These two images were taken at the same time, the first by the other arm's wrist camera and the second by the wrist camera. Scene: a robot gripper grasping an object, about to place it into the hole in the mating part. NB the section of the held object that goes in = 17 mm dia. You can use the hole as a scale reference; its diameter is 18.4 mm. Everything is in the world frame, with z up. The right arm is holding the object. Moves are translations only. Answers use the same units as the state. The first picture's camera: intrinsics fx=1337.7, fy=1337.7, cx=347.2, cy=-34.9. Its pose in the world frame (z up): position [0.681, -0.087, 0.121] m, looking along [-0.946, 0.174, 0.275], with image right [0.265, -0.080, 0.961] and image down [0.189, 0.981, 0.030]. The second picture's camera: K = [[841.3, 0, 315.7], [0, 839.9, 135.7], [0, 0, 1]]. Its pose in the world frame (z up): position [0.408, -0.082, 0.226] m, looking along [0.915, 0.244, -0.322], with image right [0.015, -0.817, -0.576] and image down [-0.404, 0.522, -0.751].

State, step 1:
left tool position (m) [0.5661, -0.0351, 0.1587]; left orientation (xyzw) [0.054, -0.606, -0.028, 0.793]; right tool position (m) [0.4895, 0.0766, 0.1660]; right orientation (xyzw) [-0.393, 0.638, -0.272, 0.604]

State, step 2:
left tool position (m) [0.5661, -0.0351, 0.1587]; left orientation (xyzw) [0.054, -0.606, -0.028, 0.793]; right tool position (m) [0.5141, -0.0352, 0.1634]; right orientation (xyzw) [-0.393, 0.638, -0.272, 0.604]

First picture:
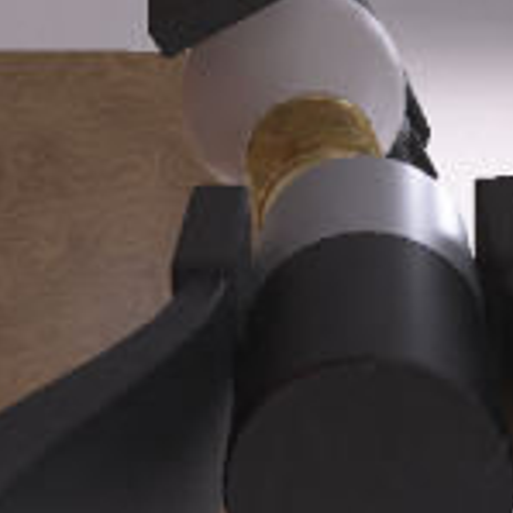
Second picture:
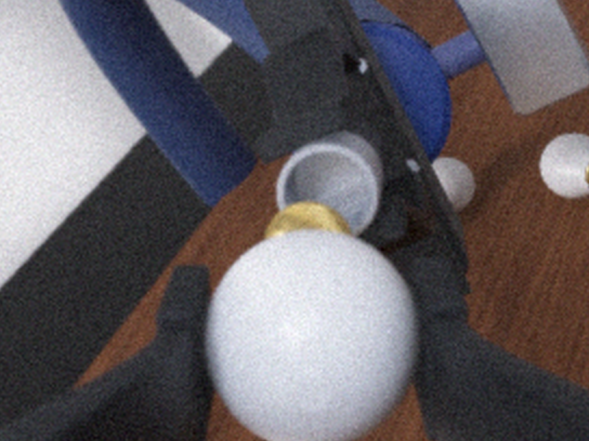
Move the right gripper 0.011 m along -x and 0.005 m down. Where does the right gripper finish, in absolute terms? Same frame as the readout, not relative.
[0.5031, -0.0352, 0.1584]
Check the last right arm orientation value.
[-0.393, 0.638, -0.272, 0.604]
